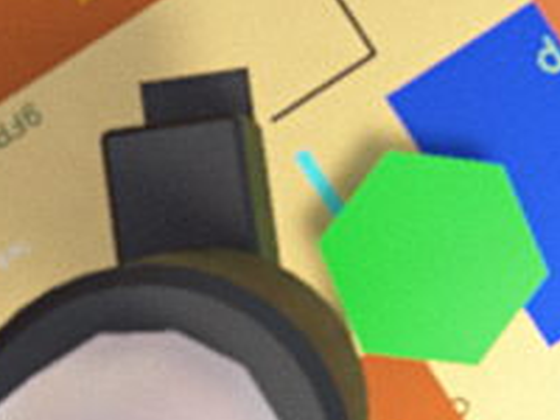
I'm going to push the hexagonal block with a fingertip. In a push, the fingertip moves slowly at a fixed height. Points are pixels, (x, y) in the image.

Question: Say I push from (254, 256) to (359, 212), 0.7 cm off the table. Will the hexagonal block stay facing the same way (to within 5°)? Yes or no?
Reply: No
